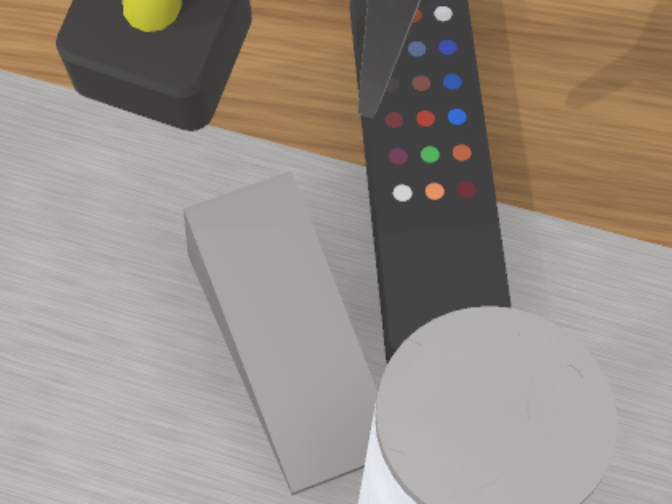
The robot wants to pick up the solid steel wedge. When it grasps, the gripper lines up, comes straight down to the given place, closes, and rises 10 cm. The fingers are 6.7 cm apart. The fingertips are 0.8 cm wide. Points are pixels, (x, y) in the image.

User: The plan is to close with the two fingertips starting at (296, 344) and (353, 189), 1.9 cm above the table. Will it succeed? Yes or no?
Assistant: No
